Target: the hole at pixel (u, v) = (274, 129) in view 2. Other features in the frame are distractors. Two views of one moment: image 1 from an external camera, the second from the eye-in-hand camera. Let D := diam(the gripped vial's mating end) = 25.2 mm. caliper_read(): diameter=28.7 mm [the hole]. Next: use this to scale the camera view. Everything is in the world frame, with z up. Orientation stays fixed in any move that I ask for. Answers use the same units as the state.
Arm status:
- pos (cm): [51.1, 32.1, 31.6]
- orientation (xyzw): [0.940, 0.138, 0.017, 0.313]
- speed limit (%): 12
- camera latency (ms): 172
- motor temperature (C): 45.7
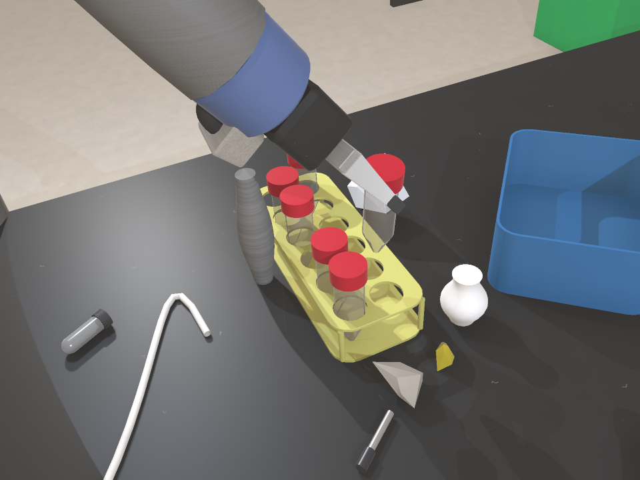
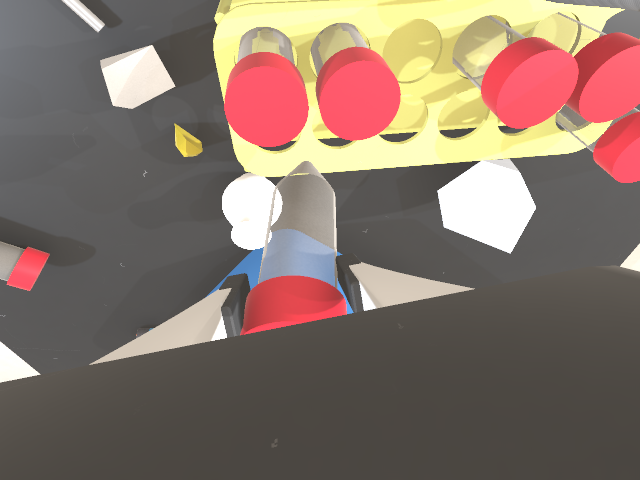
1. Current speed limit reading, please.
12%
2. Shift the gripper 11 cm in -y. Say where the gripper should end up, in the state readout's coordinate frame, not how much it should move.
[51.1, 21.1, 31.6]
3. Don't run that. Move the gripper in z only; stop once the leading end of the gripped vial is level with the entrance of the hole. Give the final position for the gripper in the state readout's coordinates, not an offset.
[51.1, 32.1, 27.7]
